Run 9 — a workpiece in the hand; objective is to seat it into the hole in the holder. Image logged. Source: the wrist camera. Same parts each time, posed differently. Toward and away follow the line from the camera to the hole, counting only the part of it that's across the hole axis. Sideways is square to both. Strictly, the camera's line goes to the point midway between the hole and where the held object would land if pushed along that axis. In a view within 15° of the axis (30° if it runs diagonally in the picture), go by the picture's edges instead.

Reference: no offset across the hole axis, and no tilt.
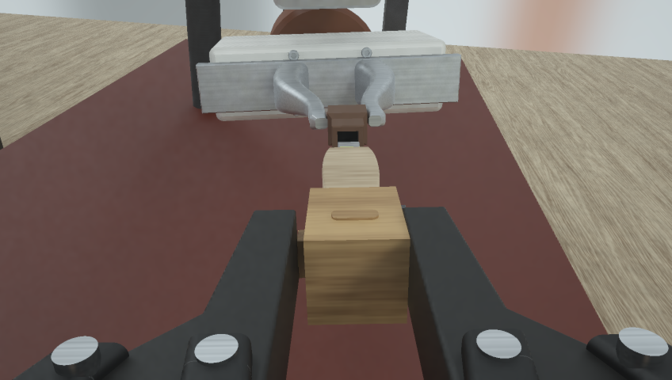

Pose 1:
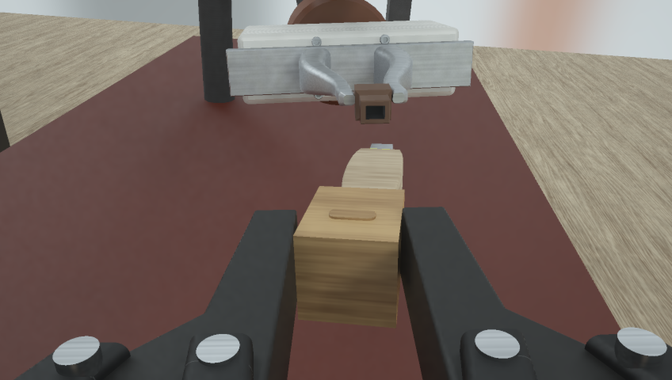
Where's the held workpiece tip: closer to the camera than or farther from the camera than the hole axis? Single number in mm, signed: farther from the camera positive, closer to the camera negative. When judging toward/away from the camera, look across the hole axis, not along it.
4

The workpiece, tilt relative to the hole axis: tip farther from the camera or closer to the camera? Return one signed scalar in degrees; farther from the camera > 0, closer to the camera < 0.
2.9

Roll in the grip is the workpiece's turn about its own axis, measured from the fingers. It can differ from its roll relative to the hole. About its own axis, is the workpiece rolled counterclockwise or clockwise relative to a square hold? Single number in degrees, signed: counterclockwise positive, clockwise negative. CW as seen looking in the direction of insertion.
0.0
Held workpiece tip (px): (382, 150)

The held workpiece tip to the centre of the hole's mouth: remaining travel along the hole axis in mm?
Unclear from nearly end-on: probably 26 to 45 mm. A look from the side would help.

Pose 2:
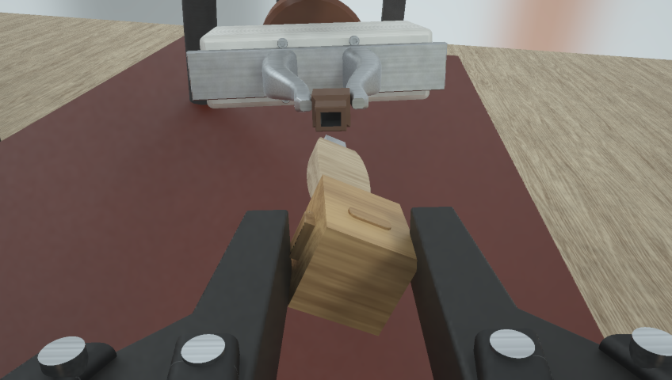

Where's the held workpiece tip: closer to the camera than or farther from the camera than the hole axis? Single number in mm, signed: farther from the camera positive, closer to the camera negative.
3

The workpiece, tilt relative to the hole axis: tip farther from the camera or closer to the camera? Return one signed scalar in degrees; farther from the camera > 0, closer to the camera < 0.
-1.1

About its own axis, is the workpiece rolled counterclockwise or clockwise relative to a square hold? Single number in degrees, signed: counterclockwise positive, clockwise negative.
-25.3

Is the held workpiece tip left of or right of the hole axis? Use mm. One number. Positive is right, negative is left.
1
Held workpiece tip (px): (332, 144)
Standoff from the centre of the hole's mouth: 17 mm

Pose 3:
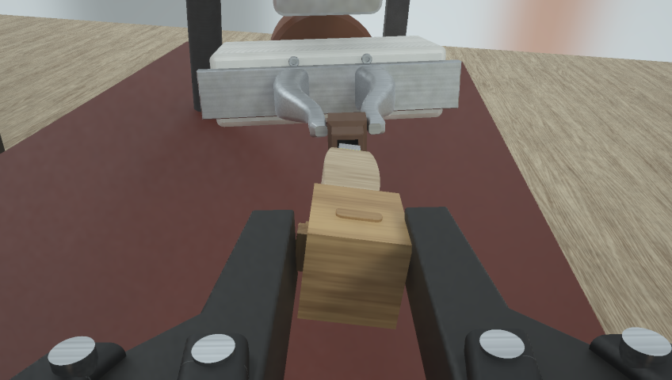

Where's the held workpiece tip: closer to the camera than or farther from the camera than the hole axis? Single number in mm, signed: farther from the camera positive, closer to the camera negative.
-2

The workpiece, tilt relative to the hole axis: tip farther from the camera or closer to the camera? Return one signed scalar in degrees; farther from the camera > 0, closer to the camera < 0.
0.6

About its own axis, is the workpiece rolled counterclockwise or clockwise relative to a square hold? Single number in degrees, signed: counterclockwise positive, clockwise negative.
-8.5

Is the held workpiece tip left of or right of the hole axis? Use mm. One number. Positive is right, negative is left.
0
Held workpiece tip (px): (348, 151)
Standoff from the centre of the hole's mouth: 9 mm

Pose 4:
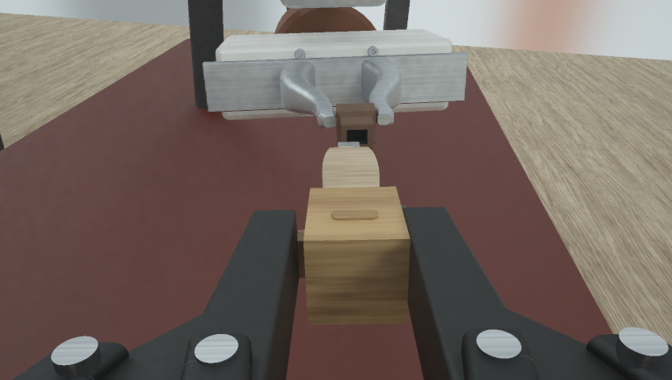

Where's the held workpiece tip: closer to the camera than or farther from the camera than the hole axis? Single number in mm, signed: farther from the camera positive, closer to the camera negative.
0

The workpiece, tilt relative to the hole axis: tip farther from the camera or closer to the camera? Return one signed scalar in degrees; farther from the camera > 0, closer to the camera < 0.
0.0

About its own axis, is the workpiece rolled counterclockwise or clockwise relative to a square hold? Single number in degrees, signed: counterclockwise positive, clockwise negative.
0.0

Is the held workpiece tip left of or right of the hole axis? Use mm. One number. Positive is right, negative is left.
-3
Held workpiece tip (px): (348, 148)
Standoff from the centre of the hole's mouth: 10 mm

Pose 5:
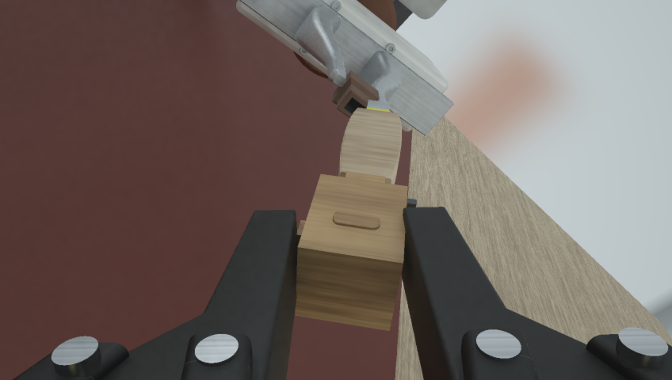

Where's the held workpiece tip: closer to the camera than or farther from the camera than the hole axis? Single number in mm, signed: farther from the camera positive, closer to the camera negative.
-8

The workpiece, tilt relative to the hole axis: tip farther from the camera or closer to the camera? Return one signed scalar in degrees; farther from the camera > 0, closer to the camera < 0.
-8.7

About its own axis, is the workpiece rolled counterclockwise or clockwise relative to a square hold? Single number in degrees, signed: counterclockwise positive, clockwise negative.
-5.5

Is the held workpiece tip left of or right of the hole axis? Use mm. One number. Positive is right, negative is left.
7
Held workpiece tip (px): (378, 107)
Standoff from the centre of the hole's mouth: 30 mm

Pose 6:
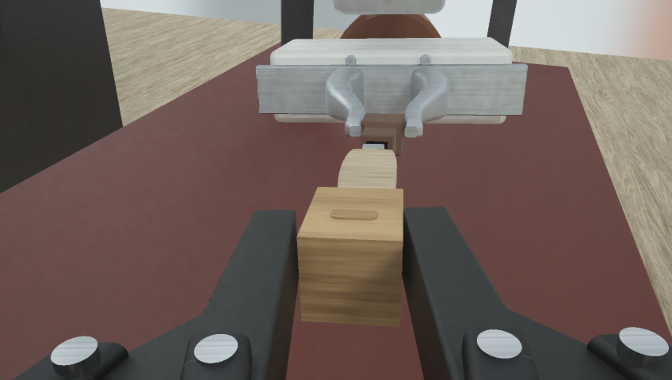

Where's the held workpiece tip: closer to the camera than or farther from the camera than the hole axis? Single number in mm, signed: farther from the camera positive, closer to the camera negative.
-1

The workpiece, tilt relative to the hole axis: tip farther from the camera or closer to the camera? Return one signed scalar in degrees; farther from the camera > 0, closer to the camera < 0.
2.1

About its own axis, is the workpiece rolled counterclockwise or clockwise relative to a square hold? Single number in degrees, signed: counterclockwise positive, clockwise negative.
-0.1

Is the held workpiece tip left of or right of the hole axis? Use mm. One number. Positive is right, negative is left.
-1
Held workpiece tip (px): (373, 150)
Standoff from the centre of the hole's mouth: 6 mm

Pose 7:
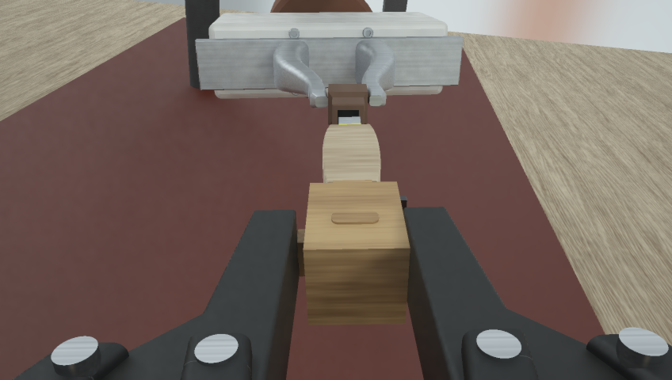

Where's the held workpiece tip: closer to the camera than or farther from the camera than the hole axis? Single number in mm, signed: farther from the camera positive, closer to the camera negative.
-2

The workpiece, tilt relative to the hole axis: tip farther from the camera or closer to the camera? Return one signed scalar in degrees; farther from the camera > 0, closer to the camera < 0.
-5.5

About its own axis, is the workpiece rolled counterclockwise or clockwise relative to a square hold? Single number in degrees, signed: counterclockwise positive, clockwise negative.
0.0

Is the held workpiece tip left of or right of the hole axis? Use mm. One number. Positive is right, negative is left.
0
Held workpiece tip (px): (349, 123)
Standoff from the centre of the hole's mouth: 12 mm
